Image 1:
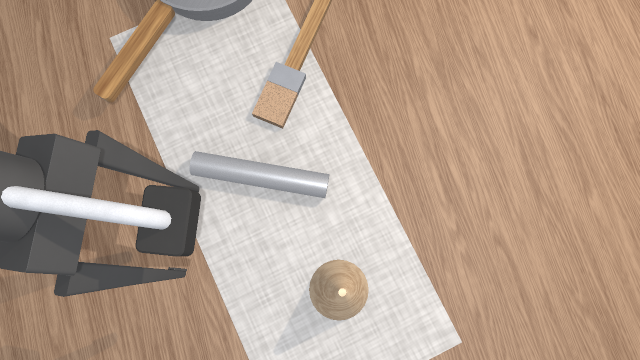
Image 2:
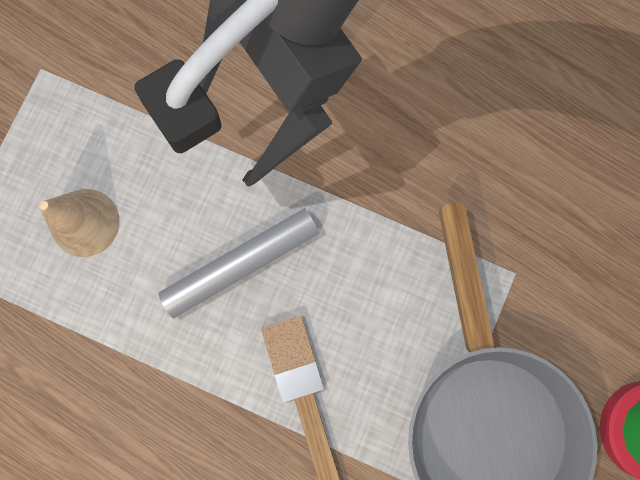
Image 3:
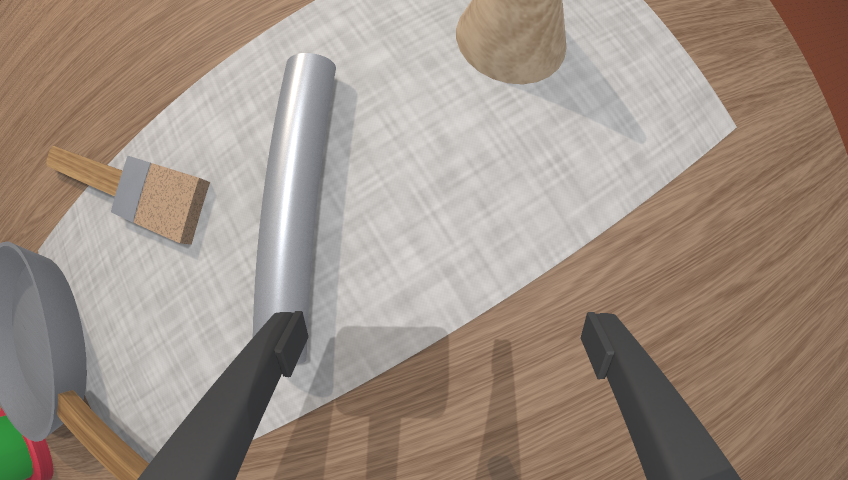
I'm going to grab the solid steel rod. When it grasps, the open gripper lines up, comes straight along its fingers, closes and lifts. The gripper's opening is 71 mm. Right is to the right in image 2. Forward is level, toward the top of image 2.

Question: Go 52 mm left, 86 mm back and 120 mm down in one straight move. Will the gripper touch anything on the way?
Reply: Yes
